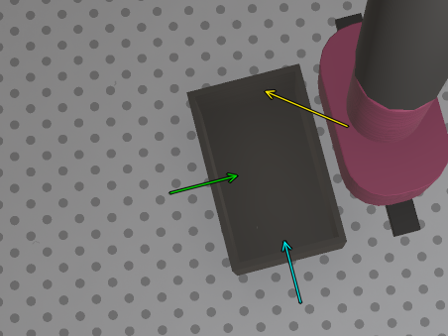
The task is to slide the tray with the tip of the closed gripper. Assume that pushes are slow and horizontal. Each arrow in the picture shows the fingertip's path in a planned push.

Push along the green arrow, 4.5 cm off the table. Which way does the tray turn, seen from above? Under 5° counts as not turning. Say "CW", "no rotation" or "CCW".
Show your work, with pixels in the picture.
The push goes from (170, 193) to (236, 175).
In the picture, it goes mostly right.
The center of mass is at (267, 174). Projected to the push's height, it's at (266, 168).
The push's line passes through the center of mass.
Pushing right, through the center of mass, slides it with almost no turn.
Answer: no rotation
